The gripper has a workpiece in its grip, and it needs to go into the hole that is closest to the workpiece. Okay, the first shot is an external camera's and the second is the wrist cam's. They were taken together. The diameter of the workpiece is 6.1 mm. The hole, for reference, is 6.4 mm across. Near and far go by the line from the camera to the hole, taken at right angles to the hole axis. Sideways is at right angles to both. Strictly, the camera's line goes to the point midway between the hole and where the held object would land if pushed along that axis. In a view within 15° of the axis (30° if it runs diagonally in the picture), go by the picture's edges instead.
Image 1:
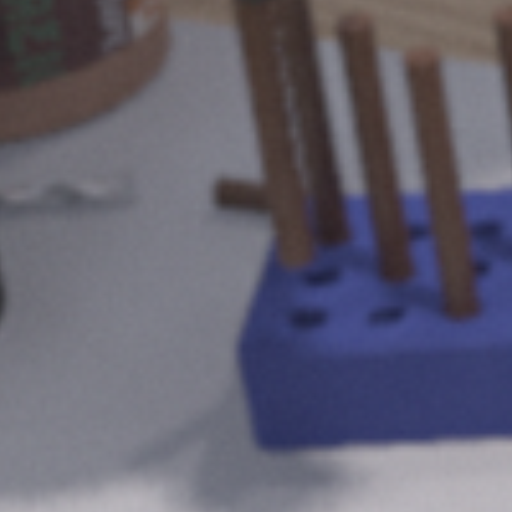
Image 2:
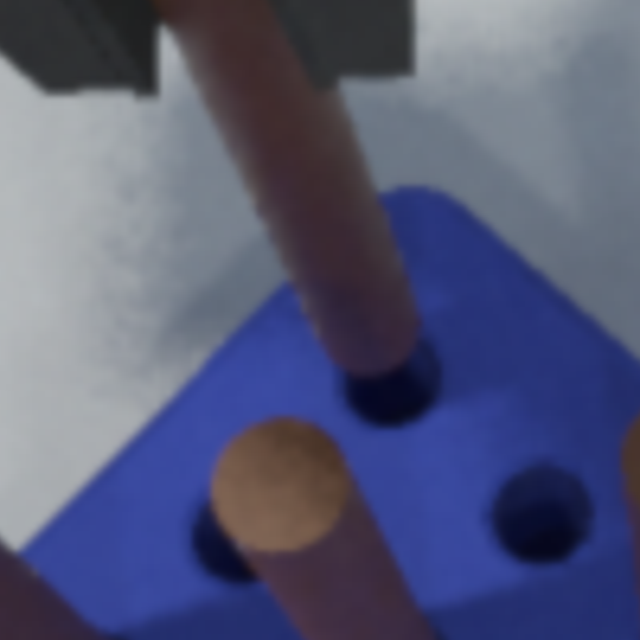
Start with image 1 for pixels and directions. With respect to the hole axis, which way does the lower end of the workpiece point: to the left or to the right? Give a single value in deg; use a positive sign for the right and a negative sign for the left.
-1

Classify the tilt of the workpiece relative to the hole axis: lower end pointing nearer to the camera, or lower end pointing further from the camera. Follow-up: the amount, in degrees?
0°

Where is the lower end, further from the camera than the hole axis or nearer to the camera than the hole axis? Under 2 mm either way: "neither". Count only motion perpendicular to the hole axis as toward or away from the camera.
neither

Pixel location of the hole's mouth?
(308, 317)

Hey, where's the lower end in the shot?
(297, 258)

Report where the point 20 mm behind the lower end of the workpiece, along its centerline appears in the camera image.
(279, 156)

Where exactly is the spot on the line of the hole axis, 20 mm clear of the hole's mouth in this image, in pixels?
(289, 218)

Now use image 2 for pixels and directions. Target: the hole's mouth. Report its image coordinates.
(391, 377)

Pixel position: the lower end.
(368, 323)

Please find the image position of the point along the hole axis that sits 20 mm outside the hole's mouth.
(354, 284)

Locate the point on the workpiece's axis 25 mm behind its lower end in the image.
(314, 192)

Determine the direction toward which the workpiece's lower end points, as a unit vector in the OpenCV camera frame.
[-0.03, 0.39, 0.92]

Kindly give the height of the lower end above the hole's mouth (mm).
12.1

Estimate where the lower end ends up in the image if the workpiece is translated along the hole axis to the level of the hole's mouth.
(390, 377)

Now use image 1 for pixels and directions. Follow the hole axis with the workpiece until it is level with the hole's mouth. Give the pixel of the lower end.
(308, 317)
